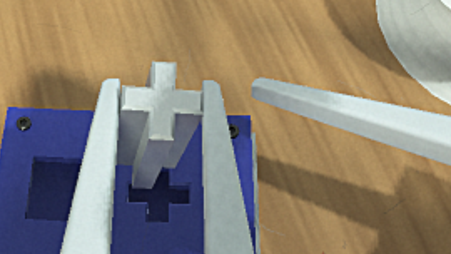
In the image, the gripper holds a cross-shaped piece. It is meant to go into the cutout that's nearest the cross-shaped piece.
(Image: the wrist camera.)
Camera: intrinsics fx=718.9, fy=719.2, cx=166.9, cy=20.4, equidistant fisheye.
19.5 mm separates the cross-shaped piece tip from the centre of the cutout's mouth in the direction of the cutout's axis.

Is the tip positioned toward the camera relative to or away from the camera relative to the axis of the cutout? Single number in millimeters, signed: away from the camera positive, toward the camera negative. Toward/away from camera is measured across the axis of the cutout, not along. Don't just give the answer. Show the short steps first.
Tip at (142, 157), cutout at (159, 192)
Gap along the axis ≈ 19.5 mm
Pushed straight in, it lands at (143, 193)
Its miss has a component of 0.5 px toward the camera
Scale that way ≈ 3.47 px/mm
Offset = 0.5 / 3.47 = 0.1 mm
Final answer: -0.1
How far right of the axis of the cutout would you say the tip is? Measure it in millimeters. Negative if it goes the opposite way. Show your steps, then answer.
Tip at (142, 157), cutout at (159, 192)
Gap along the axis ≈ 19.5 mm
Pushed straight in, it lands at (143, 193)
Its miss has a component of 15.4 px left
Scale that way ≈ 3.88 px/mm
Offset = 15.4 / 3.88 = 4.0 mm
Final answer: -4.0
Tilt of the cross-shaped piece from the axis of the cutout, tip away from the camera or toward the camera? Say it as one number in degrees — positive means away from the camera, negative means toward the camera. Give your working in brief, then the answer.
If it were straight, the cross-shaped piece would be seen about 29° from end-on
It's seen about 16° from end-on
Its rear end leans 29 - 16 = 13° toward the camera, so its tip points away from the camera
Final answer: +13
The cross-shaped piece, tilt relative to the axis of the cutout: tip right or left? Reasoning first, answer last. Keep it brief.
Tip at (142, 157)
30 mm back along its center line: (156, 117)
If it were straight, that would be at (140, 85)
The difference has a component of 15.9 px right
At about 5.06 px/mm, that's 15.9 / 5.06 = 3.1 mm
Its rear end leans asin(3.1 / 30) = 6° that way, so its tip points left
Final answer: Left
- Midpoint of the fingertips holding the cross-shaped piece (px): (160, 88)
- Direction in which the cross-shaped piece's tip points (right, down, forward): [-0.12, 0.44, 0.89]
